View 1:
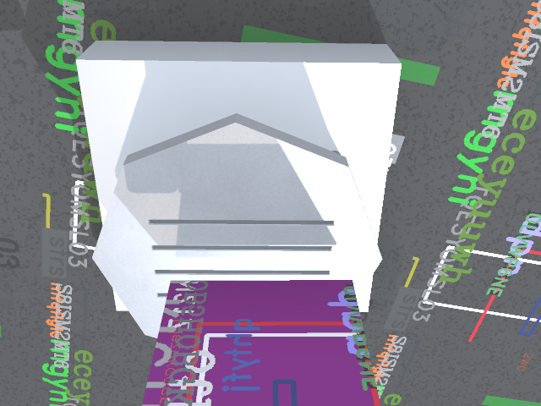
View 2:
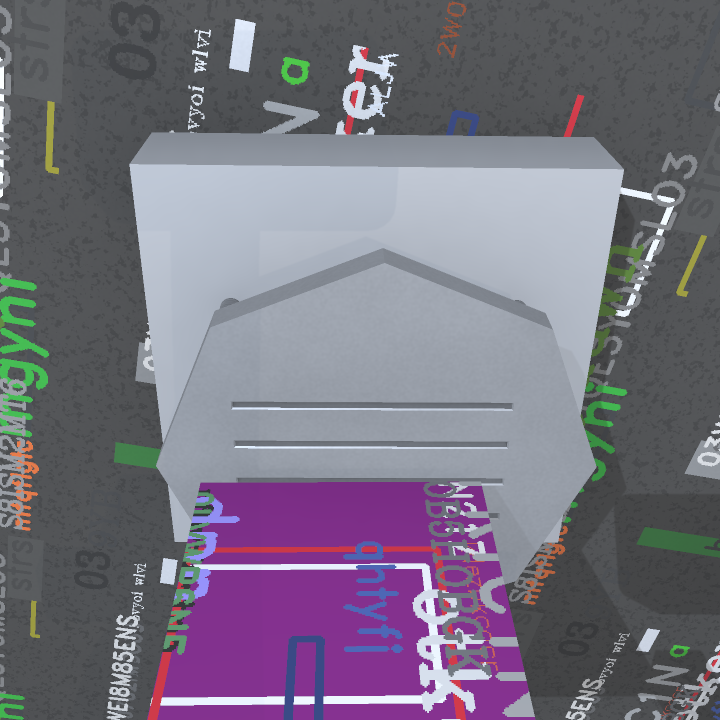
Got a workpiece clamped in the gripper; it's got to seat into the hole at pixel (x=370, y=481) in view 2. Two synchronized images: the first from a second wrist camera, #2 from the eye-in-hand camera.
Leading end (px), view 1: (261, 281)
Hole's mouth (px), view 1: (242, 248)
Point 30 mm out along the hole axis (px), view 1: (238, 314)
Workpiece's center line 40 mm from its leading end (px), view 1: (261, 387)
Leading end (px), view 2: (341, 483)
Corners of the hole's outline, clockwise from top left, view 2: (242, 478), (497, 479), (497, 484), (242, 483)
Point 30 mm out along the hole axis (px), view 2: (375, 588)
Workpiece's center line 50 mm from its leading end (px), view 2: (341, 702)
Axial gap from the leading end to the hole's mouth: 8.3 mm
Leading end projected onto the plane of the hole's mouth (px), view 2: (341, 457)
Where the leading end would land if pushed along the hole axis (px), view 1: (261, 264)

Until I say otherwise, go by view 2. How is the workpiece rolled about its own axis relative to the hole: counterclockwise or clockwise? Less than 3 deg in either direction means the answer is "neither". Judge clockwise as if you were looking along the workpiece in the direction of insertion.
neither

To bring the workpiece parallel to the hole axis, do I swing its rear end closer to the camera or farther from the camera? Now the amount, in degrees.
0 deg

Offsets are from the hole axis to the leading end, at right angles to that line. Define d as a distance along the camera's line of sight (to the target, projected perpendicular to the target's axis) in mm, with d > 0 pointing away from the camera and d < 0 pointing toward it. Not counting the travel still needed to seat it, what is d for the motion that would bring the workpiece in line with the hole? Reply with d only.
6.2

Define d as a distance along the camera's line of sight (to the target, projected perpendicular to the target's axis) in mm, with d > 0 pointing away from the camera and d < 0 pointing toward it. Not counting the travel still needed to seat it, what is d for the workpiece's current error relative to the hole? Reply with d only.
-6.2

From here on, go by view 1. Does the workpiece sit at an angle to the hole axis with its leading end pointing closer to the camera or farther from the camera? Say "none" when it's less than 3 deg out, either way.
none
